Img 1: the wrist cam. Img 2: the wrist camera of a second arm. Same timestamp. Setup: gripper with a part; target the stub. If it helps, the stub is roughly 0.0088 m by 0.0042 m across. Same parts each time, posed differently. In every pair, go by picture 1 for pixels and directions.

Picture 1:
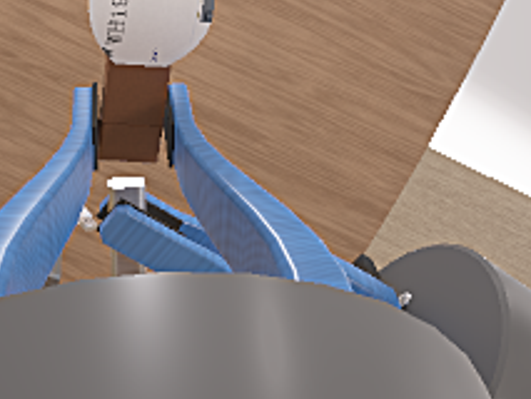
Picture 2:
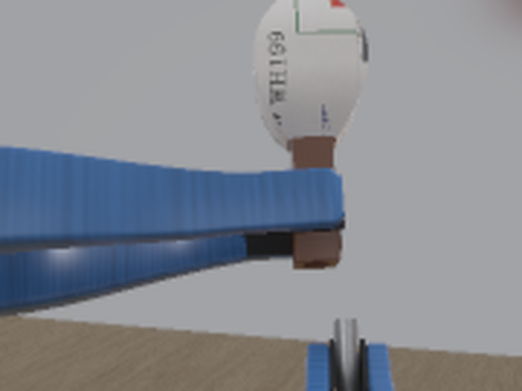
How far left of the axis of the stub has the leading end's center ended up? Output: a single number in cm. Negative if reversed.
-0.02

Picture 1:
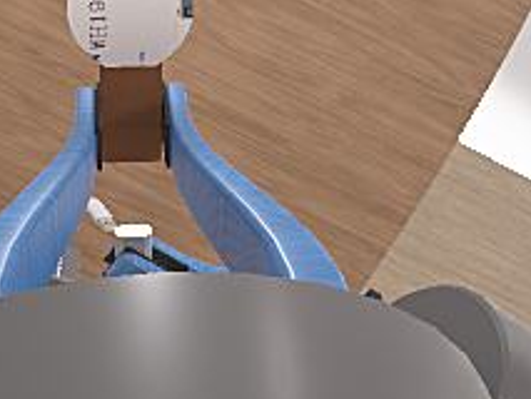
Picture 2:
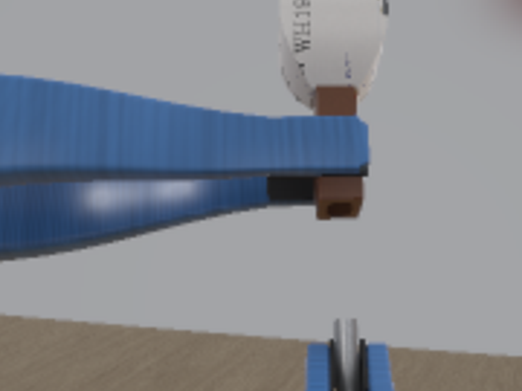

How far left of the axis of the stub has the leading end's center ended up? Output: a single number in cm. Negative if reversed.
0.00
